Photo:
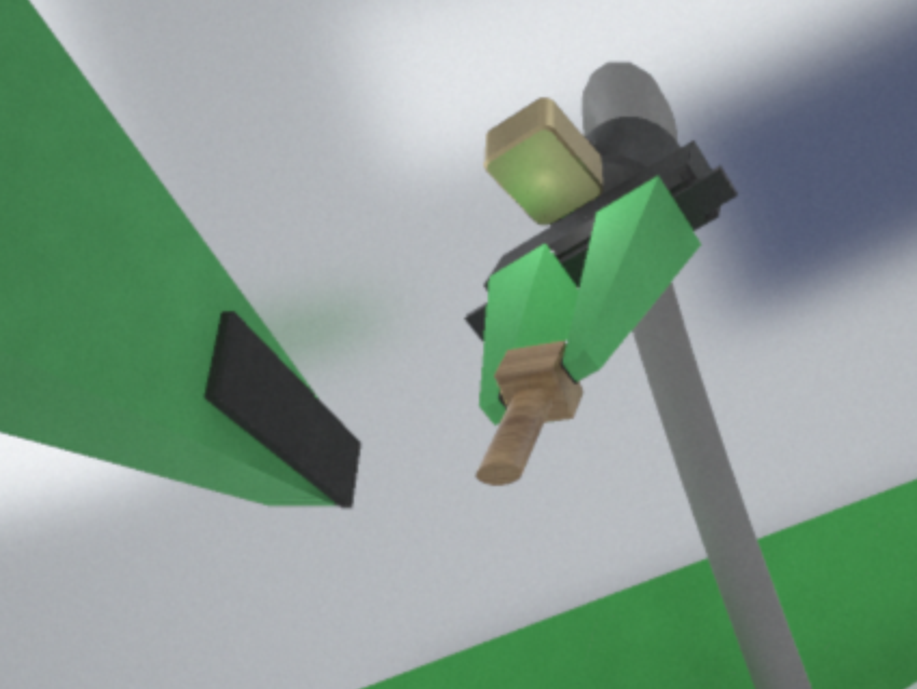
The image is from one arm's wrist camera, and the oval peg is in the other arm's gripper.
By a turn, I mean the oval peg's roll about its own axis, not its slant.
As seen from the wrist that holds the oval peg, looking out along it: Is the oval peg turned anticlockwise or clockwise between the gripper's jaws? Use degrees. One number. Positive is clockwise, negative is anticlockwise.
-17.6
